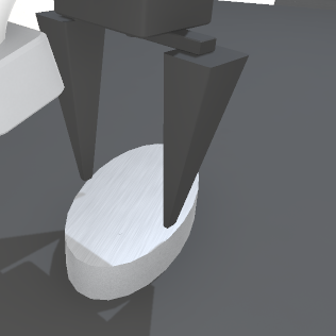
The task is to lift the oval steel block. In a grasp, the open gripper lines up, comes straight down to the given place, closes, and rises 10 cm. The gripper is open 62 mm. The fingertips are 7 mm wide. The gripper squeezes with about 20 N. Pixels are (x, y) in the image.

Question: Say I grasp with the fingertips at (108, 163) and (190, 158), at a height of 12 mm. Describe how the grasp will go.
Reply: It slips out of the fingers as they lift.
